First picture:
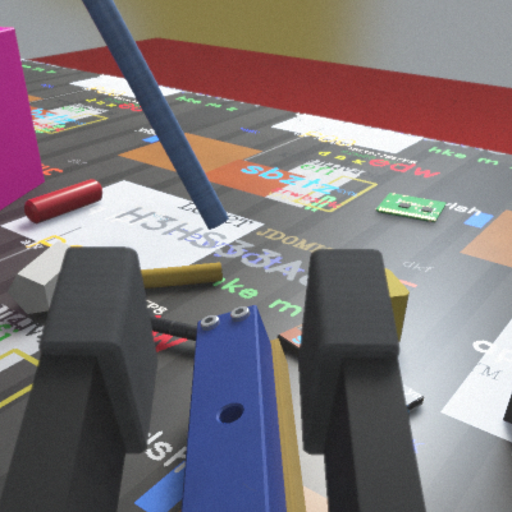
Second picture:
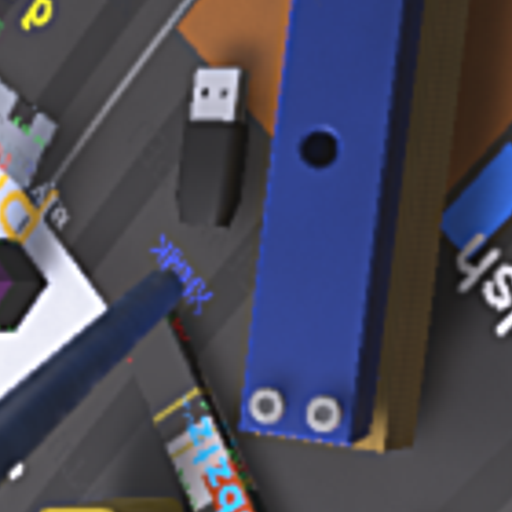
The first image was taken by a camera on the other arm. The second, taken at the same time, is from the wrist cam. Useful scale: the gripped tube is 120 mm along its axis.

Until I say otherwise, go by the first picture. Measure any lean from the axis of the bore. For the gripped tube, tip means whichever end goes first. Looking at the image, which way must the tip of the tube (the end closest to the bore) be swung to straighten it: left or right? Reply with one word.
left
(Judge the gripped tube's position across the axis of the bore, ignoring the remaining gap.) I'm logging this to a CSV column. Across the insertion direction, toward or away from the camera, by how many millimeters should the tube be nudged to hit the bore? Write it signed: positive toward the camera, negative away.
24.2
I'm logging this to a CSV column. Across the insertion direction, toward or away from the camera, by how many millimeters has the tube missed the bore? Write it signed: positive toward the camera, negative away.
-24.2
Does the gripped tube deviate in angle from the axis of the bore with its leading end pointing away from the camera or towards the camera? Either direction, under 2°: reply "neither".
Towards
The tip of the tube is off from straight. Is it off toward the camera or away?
toward
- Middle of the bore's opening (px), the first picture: (230, 412)
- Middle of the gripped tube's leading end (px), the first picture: (218, 223)
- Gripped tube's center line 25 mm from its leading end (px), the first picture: (171, 136)
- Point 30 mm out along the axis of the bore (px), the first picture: (190, 326)
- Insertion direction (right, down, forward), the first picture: [0.31, 0.77, 0.57]
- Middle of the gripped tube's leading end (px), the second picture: (163, 288)
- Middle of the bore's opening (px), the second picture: (319, 147)
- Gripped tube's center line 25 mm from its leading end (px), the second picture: (125, 322)
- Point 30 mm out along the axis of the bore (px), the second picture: (276, 127)
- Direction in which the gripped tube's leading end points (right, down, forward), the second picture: [0.05, -0.31, 0.95]
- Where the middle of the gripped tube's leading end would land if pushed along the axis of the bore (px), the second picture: (243, 287)
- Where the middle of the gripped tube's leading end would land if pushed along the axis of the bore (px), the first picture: (265, 345)
